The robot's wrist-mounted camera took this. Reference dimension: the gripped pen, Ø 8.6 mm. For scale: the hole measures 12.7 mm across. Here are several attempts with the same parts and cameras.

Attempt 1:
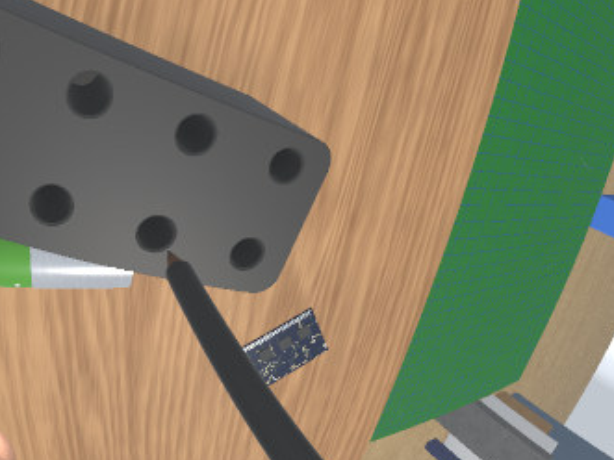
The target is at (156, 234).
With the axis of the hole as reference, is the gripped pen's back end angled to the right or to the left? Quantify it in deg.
0 deg
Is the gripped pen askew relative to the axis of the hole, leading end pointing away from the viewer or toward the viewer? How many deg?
0 deg

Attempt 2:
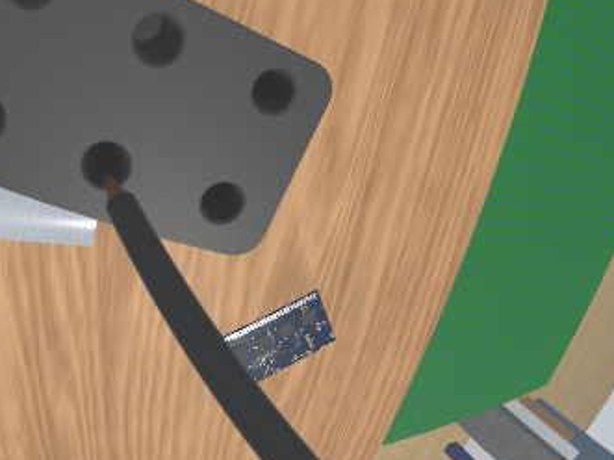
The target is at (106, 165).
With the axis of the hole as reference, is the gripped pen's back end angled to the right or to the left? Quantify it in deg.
Right, 13 deg
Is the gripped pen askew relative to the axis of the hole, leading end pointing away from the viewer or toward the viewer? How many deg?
Toward, 18 deg

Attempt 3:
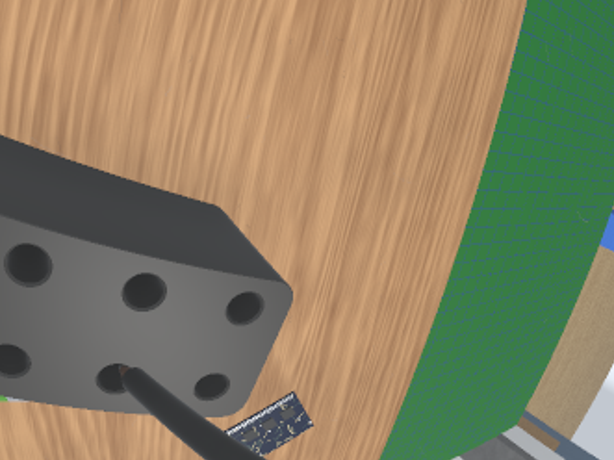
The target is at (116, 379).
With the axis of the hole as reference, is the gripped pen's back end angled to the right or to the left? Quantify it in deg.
Right, 14 deg
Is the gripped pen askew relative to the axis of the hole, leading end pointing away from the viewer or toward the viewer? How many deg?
Away, 18 deg

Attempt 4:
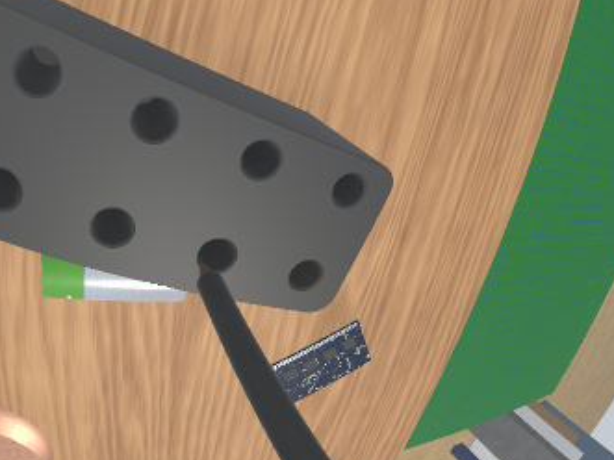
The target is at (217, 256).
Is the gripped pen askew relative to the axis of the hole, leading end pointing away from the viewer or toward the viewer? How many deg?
Away, 4 deg

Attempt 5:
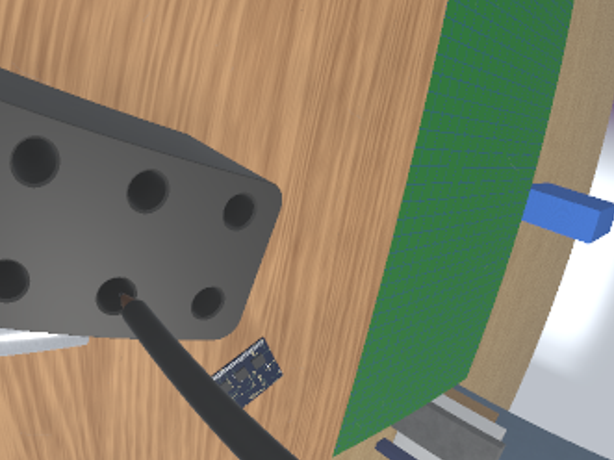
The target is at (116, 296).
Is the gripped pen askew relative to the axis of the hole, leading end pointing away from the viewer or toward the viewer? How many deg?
Away, 4 deg

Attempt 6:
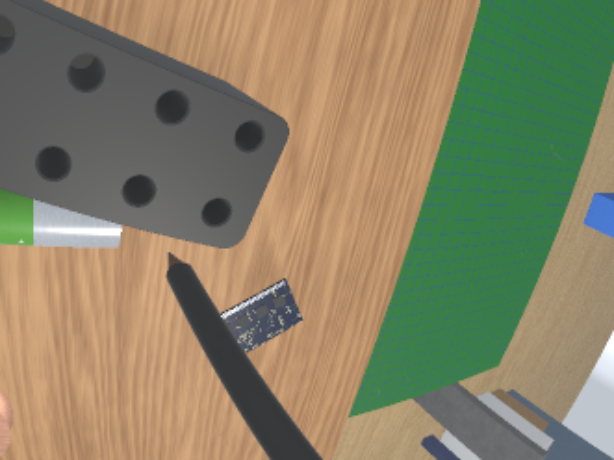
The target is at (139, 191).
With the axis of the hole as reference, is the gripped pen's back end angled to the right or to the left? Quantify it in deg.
0 deg
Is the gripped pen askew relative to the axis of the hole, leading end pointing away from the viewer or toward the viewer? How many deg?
0 deg

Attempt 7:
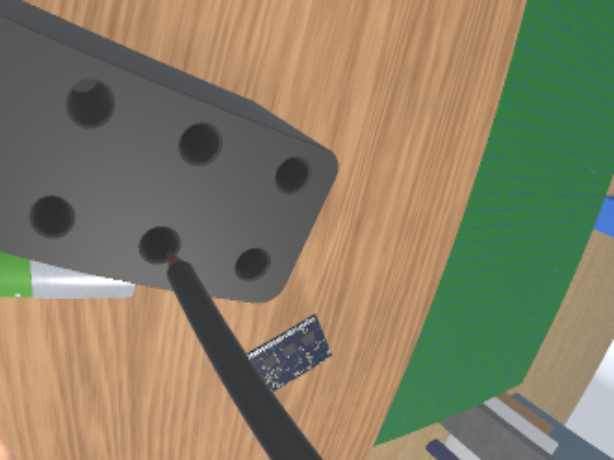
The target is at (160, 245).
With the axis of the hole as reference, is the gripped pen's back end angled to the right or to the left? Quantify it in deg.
0 deg
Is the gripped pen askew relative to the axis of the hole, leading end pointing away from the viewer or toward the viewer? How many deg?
0 deg

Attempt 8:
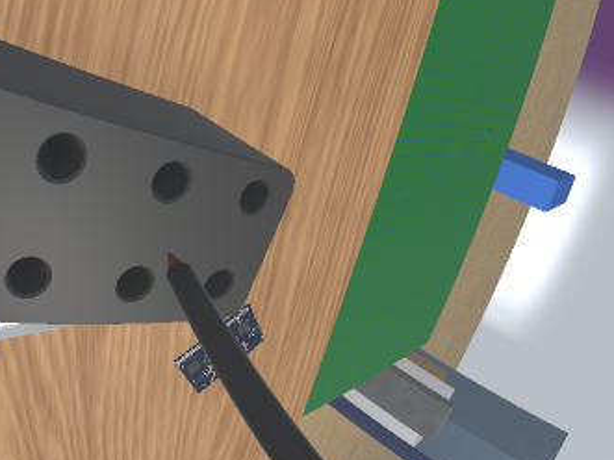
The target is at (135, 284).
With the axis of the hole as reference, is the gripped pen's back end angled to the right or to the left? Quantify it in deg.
Left, 10 deg
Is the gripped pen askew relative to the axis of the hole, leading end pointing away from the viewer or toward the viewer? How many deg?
Away, 12 deg
